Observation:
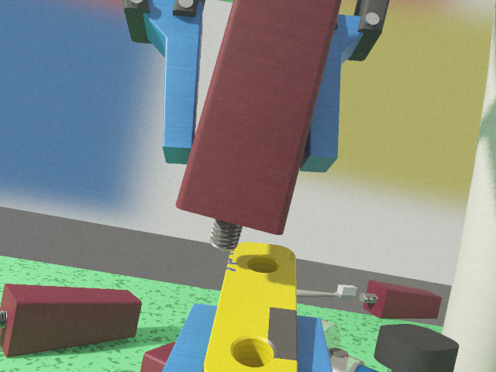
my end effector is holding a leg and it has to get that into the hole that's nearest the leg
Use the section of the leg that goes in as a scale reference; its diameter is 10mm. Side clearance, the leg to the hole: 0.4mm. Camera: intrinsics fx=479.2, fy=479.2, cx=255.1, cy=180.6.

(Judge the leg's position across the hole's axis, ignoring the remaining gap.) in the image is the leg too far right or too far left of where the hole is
too far left
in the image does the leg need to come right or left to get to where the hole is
right
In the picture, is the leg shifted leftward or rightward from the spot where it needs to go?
It's shifted leftward.
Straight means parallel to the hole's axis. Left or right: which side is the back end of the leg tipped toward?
Right
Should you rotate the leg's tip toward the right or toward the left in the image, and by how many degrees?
Toward the right, 10°
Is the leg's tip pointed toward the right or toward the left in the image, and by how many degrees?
Toward the left, 10°
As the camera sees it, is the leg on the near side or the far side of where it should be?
the near side
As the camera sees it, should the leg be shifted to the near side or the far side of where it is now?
the far side
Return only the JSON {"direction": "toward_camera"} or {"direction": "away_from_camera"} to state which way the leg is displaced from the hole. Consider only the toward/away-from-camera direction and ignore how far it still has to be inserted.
{"direction": "toward_camera"}
